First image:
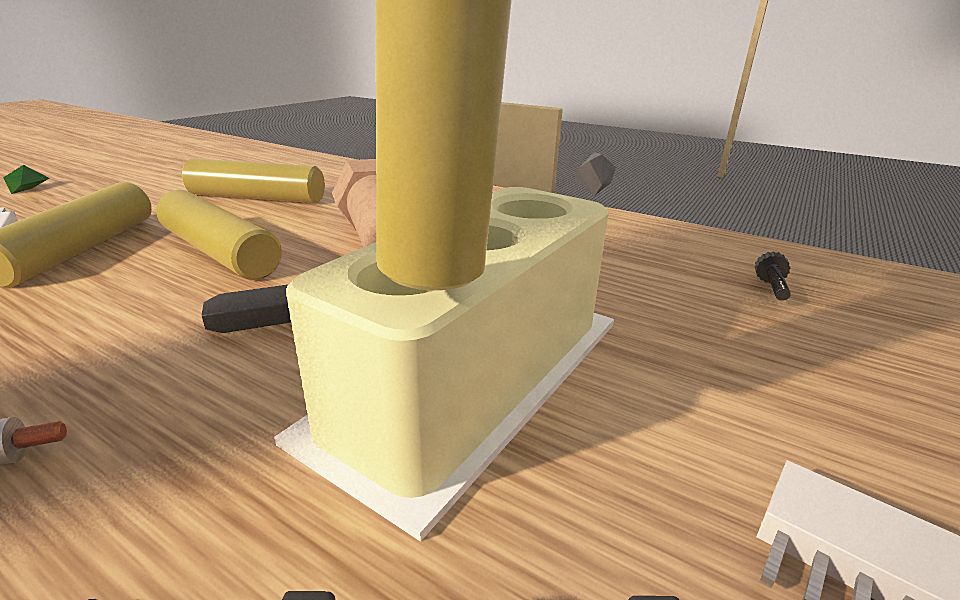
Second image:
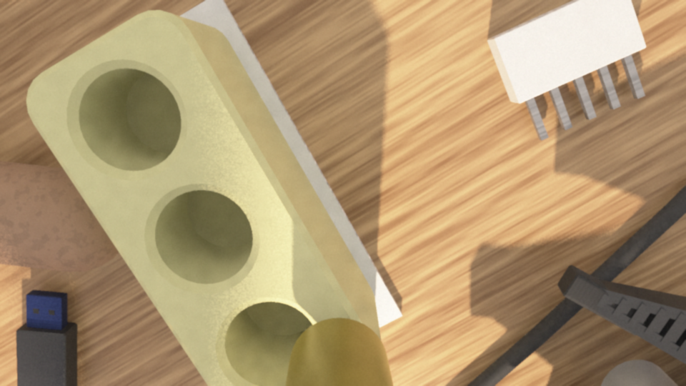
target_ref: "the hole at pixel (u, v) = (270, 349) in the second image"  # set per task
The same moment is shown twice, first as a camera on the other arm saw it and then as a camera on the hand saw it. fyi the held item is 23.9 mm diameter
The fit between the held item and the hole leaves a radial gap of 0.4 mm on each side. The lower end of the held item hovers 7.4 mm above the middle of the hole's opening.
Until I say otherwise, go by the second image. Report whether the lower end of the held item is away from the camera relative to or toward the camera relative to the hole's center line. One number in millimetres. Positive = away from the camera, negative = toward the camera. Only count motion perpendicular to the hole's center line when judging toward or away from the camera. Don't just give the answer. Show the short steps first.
The second image: leading end at (338, 361), hole at (270, 349)
The first image: leading end at (431, 269), hole at (404, 269)
Let g be the gap along the axis, d the offset away from the second image's camera, and s the offset to the right in the second image
s ≈ 17.4 mm
In the second image it looks -0.7 mm out along the axis: 0.47 g + 0.88 d - 0.11 s = -0.7
In the first image it looks -0.3 mm out along the axis: 0.91 g - 0.08 d - 0.41 s = -0.3
Solving: g = 7.3 mm, d = -2.5 mm
Answer: -2.5

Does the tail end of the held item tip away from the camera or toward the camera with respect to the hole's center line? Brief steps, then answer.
If it were straight, the held item would be seen about 29° from end-on
It's seen about 25° from end-on
Its tail end leans 29 - 25 = 4° toward the camera, so its leading end points away from the camera
Answer: toward
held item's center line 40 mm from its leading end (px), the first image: (440, 76)
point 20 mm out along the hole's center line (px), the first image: (400, 193)
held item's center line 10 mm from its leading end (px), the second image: (339, 380)
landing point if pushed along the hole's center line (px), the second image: (338, 347)
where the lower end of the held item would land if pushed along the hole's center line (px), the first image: (431, 298)
